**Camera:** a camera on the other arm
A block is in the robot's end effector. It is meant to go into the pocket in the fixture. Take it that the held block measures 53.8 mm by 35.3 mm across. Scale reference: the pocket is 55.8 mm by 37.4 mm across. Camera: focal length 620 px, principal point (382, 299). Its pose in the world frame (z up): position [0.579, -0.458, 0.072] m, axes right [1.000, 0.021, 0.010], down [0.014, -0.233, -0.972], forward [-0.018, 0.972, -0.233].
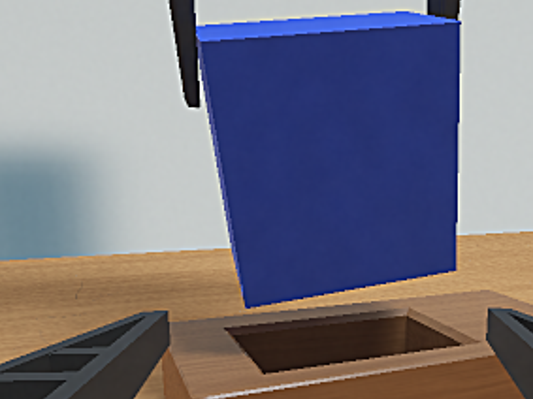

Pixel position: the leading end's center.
(338, 260)
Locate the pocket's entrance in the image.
(348, 335)
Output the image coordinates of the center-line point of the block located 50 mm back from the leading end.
(322, 65)
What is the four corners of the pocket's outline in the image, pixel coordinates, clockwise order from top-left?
(231, 328), (406, 309), (471, 341), (267, 370)
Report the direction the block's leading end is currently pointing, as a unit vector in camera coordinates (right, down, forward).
[0.04, 0.87, 0.48]
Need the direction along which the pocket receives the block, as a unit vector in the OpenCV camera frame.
[-0.01, 0.97, 0.23]
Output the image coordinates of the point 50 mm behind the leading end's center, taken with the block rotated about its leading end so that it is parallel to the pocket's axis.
(337, 65)
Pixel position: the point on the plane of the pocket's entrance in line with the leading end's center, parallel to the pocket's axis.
(338, 332)
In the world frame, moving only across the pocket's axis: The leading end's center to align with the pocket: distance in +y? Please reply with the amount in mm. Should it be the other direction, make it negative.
-2
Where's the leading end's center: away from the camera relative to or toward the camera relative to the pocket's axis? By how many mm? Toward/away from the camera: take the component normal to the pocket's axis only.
Away, 2 mm
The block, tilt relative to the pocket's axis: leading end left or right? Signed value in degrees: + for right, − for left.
3.8
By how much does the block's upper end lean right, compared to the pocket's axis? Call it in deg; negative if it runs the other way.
-3.8
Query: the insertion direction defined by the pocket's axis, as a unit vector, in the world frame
[0.00, 0.00, -1.00]
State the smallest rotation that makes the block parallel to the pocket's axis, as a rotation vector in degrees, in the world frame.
[-15, 3, 0]
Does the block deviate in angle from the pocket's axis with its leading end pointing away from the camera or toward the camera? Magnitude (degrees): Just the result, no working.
Away, 15.3 deg
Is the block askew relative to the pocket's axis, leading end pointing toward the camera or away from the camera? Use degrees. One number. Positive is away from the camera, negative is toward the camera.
15.3
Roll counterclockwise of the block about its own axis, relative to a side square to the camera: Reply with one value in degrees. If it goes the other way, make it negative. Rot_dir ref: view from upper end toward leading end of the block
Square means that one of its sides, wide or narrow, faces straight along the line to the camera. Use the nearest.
11.8
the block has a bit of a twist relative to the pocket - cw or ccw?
cw
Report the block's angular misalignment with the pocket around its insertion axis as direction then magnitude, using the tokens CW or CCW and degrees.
CW 8.5
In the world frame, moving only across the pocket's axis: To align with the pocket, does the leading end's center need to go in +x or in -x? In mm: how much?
+x, 3 mm
